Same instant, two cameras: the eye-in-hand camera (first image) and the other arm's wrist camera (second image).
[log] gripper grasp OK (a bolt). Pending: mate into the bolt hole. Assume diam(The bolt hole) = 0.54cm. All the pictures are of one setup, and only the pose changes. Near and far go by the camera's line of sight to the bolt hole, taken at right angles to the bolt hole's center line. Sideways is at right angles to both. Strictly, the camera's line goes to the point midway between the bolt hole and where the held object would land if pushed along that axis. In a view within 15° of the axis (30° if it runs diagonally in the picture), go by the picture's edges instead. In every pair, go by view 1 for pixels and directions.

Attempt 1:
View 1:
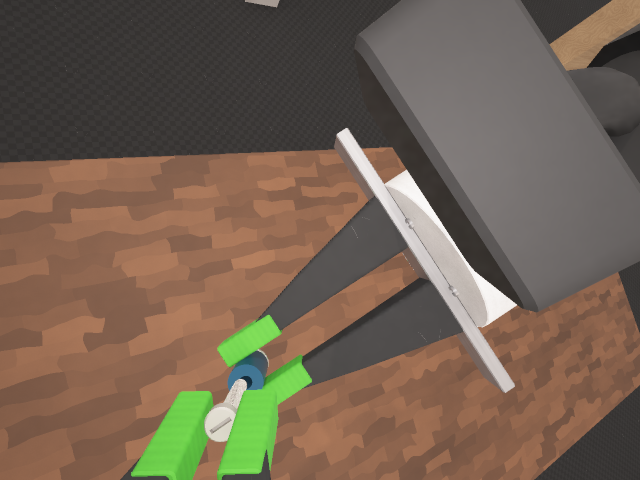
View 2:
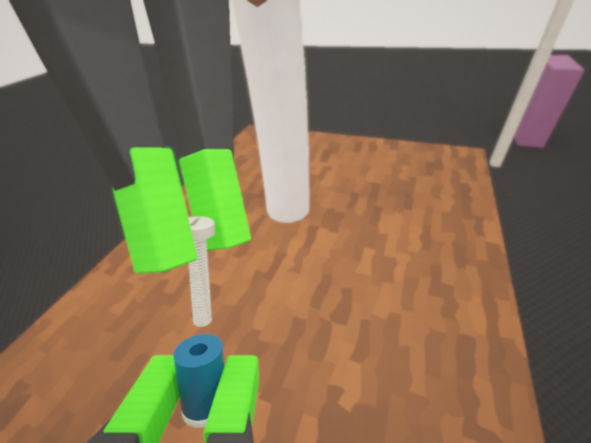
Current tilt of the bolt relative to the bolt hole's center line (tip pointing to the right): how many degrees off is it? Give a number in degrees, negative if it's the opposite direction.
1
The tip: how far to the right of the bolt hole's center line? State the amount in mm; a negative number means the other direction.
-1.3
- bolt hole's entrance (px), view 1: (245, 382)
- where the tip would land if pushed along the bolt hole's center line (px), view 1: (245, 374)

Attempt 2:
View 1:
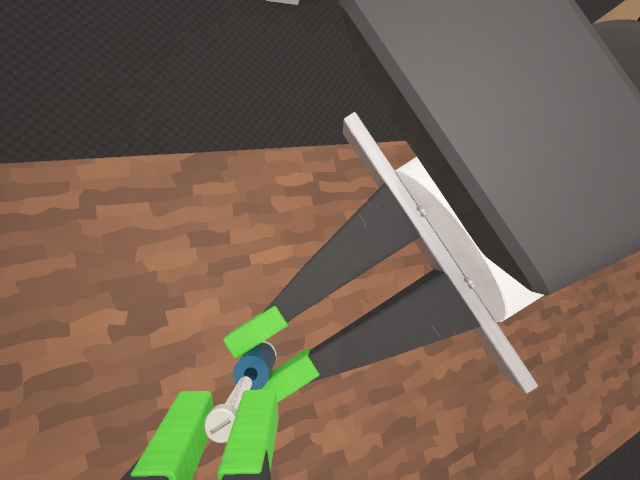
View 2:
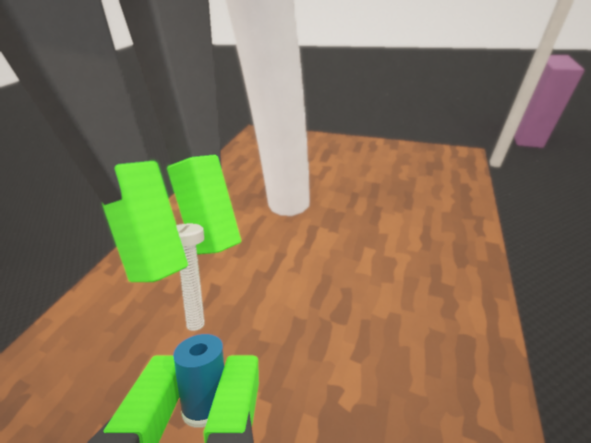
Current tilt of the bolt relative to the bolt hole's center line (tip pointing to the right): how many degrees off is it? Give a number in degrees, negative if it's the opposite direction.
0
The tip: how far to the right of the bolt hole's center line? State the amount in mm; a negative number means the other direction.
0.0
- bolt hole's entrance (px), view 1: (250, 374)
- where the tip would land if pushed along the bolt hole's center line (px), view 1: (250, 374)

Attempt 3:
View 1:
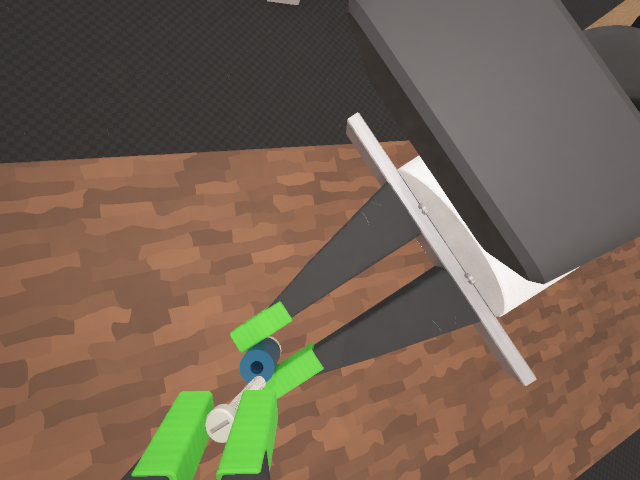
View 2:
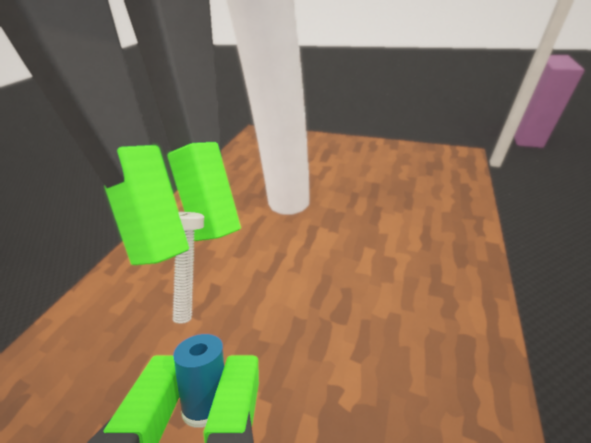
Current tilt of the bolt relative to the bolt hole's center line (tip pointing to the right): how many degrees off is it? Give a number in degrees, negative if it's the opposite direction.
9
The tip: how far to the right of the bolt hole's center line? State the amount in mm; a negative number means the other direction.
3.5
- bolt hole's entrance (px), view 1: (256, 367)
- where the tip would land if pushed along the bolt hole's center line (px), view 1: (265, 370)
